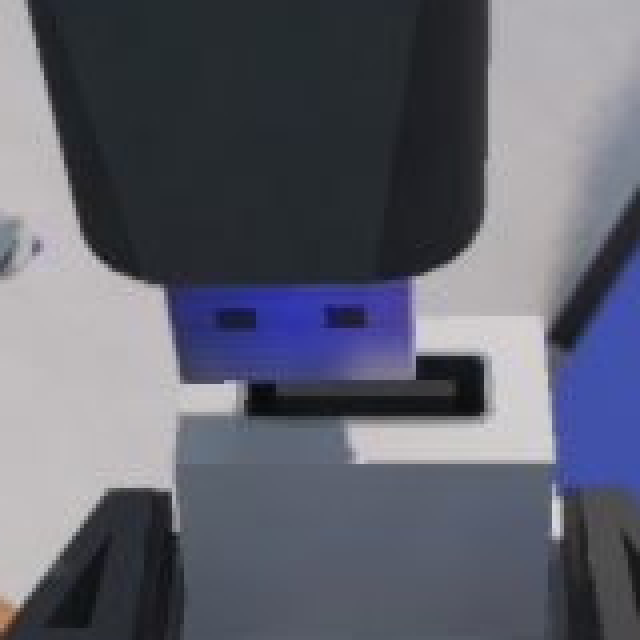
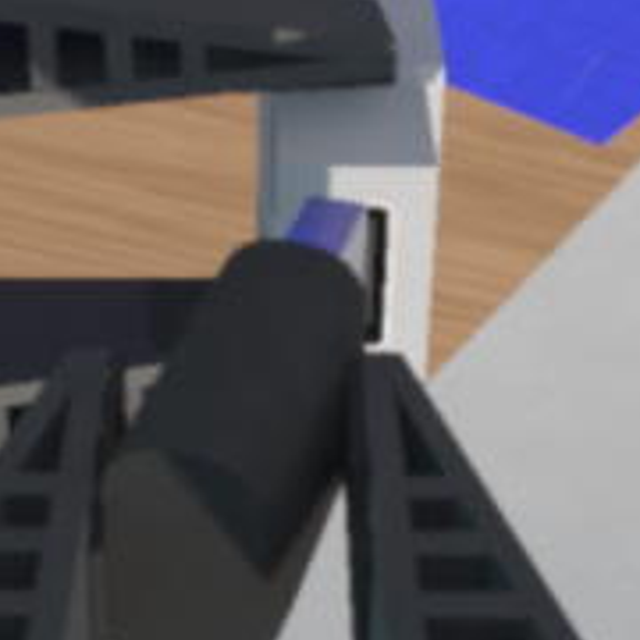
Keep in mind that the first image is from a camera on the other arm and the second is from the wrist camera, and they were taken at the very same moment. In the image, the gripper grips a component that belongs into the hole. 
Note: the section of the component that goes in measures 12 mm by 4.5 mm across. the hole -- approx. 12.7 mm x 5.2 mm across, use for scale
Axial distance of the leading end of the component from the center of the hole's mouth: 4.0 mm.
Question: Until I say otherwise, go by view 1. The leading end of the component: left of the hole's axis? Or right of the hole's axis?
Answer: left
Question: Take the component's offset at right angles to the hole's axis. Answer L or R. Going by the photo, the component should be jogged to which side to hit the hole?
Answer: R
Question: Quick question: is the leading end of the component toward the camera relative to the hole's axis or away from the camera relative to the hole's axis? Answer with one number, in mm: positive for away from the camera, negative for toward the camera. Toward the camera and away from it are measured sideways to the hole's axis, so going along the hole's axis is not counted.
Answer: -1.5
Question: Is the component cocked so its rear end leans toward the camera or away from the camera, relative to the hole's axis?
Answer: toward
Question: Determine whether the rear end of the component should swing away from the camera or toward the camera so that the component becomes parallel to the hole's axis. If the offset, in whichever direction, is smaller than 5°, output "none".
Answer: away
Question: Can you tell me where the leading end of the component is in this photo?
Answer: (298, 348)
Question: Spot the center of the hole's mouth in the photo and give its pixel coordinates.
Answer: (365, 387)
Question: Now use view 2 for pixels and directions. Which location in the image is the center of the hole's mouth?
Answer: (353, 277)
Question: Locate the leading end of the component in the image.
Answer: (335, 268)
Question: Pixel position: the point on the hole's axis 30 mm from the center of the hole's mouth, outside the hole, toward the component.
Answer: (371, 533)
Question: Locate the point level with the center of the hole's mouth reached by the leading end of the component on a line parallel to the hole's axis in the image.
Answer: (333, 240)
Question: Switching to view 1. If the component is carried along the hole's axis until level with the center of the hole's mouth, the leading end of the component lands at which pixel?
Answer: (301, 407)
